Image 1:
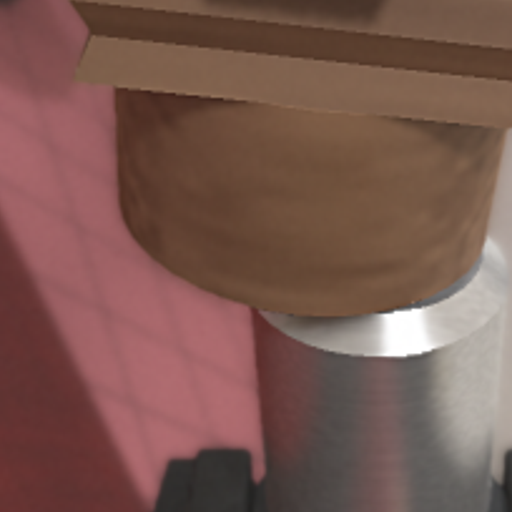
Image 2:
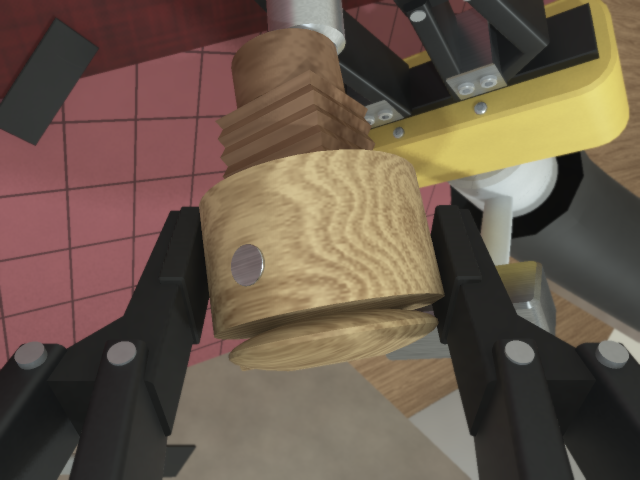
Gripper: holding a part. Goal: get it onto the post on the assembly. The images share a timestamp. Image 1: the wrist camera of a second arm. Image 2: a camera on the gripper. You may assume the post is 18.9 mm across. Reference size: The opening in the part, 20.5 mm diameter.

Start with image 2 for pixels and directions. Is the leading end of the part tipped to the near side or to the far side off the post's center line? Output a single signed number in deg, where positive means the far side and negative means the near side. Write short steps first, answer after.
If it were straight, the part would be seen about 61° from end-on
It's seen about 57° from end-on
Its rear end leans 61 - 57 = 4° to the near side, so its leading end points to the far side
Answer: 4
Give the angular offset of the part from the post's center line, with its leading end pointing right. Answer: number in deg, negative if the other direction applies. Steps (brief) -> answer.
Leading end at (284, 62)
50 mm back along its center line: (318, 256)
If it were straight, that would be at (298, 261)
The difference has a component of 20.3 px right
At about 4.39 px/mm, that's 20.3 / 4.39 = 4.6 mm
Its rear end leans asin(4.6 / 50) = 5° that way, so its leading end points left
Answer: -5
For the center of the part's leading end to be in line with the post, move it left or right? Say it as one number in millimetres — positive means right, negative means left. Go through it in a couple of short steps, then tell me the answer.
Leading end at (284, 62), post at (308, 53)
Gap along the axis ≈ 1.6 mm
Pushed straight on, it lands at (283, 56)
Its miss has a component of 24.2 px left
Scale that way ≈ 4.03 px/mm
Offset = 24.2 / 4.03 = 6.0 mm
Answer: 6.0
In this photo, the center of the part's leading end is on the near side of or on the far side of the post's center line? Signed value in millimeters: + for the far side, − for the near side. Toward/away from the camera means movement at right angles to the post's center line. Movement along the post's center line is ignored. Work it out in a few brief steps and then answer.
Image 2: leading end at (284, 62), post at (308, 53)
Image 1: leading end at (305, 205), post at (377, 249)
Let g be the gap along the axis, d the offset away from image 2's camera, and s the offset to the right in image 2
s ≈ -6.0 mm
In image 2 it looks 1.5 mm out along the axis: 0.87 g + 0.5 d + 0.01 s = 1.5
In image 1 it looks 3.0 mm out along the axis: 0.82 g - 0.47 d - 0.31 s = 3.0
Solving: g = 1.6 mm, d = 0.4 mm
Answer: 0.4
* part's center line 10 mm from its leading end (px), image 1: (316, 73)
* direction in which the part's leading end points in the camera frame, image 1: [-0.11, 0.67, 0.73]
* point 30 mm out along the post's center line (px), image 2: (317, 169)
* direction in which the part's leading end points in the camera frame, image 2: [-0.17, -0.96, 0.24]
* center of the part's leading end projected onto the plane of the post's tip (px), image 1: (305, 224)
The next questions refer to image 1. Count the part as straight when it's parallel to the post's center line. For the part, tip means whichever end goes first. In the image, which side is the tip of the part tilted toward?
Left
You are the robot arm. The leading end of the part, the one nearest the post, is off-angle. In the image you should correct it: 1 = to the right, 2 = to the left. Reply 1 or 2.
1
